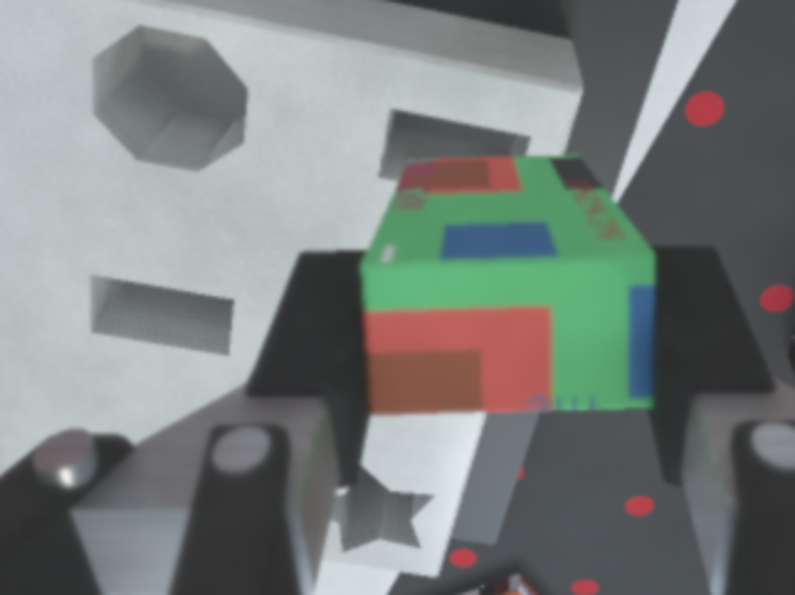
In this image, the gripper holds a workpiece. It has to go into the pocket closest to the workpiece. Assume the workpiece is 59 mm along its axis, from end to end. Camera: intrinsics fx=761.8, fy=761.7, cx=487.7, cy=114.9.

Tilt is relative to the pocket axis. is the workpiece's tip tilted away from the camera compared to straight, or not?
yes
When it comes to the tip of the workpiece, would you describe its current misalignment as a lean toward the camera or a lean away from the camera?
Away
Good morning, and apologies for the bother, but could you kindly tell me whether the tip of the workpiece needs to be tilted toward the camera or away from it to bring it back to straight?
Toward
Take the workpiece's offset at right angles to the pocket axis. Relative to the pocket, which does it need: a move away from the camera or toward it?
away
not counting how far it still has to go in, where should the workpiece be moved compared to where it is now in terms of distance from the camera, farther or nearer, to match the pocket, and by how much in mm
farther, 8.1 mm
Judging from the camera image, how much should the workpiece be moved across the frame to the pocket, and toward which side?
8.9 mm toward the left
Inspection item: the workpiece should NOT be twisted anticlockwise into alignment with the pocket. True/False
True
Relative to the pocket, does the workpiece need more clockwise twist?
Yes.
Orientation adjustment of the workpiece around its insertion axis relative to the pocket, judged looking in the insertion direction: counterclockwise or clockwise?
clockwise
